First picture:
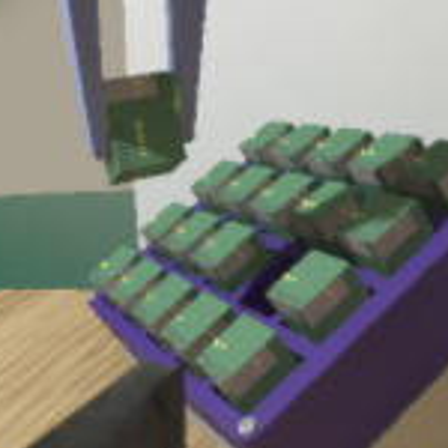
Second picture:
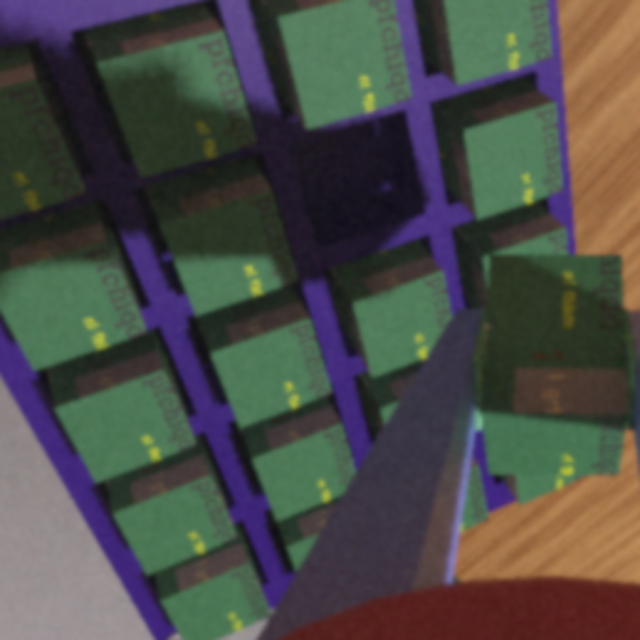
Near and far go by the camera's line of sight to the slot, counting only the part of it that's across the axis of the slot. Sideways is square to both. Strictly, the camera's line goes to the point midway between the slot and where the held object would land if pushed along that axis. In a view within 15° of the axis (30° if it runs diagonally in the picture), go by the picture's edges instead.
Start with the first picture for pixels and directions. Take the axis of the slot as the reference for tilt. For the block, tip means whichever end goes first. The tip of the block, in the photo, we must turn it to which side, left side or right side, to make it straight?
right

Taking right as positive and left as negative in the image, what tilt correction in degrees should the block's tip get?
22°

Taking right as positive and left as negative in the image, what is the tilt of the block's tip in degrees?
-22°

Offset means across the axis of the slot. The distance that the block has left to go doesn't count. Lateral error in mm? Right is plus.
-15.7 mm

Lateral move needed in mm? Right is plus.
15.7 mm

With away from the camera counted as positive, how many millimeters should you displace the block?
6.5 mm

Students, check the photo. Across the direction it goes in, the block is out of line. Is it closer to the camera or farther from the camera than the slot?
Closer

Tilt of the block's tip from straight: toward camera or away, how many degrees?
Toward, 28°
